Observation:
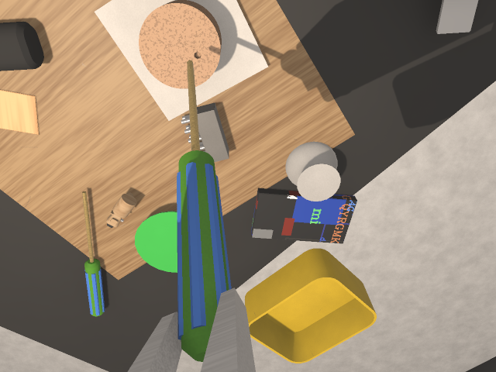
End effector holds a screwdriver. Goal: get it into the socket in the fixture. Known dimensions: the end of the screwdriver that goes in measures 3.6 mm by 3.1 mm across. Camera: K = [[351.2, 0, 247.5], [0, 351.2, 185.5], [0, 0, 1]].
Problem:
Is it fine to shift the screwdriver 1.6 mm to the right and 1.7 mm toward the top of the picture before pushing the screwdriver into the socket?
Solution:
Not yet. That move goes the wrong way. Tilt the screwdriver's back end 6 deg to the left and 16 deg toward the top of the picture, pivoting on its tip. Roll it 11 deg clockwise, as seen from its back end. Move the screwdriver 1.6 mm to the right and 1.7 mm toward the bottom of the picture. Then push it straight in.
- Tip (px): [190, 62]
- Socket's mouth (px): [197, 55]
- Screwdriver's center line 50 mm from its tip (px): [193, 116]

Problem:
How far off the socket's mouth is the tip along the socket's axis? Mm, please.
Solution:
Unclear from nearly end-on: about 18 to 43 mm. A look from the side would help.
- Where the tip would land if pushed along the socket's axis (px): [194, 52]
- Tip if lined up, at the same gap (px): [193, 65]
